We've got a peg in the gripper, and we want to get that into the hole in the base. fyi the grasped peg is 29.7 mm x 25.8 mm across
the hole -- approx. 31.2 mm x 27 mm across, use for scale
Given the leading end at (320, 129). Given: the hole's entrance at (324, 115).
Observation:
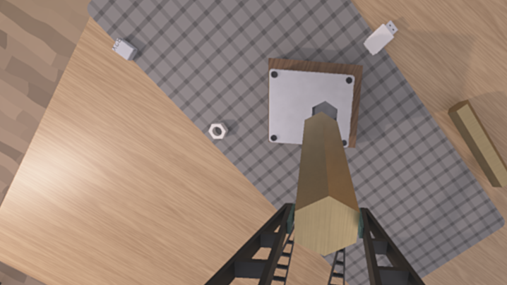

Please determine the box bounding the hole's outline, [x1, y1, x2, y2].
[311, 101, 337, 129]
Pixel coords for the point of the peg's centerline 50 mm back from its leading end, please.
(322, 154)
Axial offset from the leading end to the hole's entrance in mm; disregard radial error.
Can't tell exactly when looking along the axis: probably 65 to 97 mm. A side view would settle it.
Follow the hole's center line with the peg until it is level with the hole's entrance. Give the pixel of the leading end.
(324, 115)
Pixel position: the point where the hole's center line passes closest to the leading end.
(320, 129)
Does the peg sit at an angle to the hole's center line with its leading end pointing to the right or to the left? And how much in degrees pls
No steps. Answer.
left, 4 degrees
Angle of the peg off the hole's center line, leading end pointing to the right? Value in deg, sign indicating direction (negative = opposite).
-4
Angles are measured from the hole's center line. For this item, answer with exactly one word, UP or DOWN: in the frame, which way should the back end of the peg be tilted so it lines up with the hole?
UP
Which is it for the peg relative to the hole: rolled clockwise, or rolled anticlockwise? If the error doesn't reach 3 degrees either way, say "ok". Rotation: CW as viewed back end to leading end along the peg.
ok
